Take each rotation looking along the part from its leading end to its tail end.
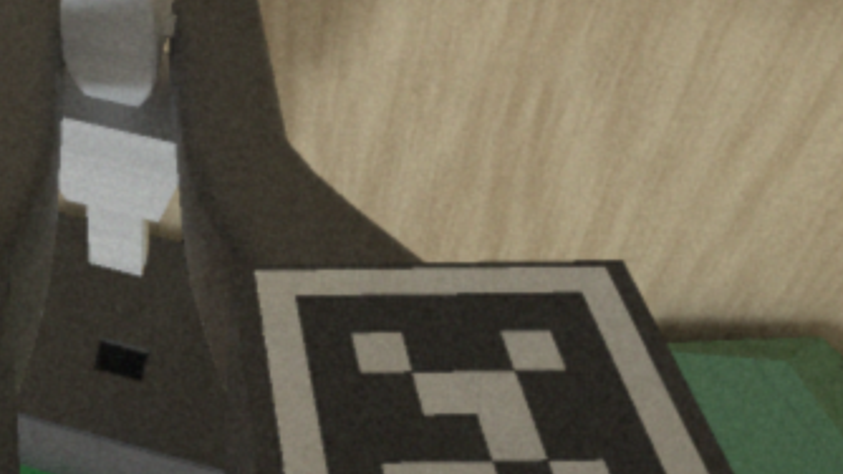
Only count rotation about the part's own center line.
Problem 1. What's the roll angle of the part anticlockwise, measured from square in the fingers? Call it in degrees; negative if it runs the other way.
16
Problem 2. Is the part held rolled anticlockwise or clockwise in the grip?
Anticlockwise
